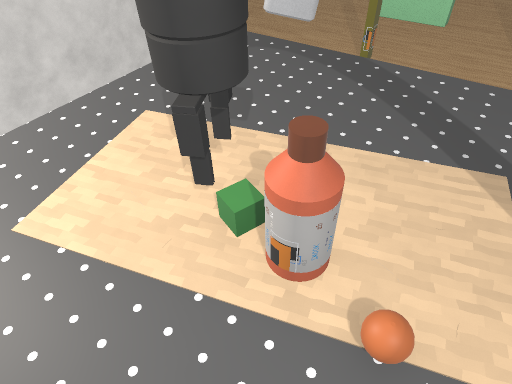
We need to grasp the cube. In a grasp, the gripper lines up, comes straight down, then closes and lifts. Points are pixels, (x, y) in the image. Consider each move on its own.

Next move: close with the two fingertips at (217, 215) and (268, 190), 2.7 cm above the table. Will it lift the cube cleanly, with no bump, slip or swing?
Yes.

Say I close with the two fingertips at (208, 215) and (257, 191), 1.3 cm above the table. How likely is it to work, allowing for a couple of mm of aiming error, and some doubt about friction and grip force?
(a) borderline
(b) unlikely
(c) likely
c

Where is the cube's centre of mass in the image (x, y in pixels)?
(241, 207)

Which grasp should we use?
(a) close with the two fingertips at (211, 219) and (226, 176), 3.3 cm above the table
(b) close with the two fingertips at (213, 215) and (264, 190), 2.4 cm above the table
(b)

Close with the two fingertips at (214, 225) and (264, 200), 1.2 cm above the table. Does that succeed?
Yes

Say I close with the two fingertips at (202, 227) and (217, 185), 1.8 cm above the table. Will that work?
No.
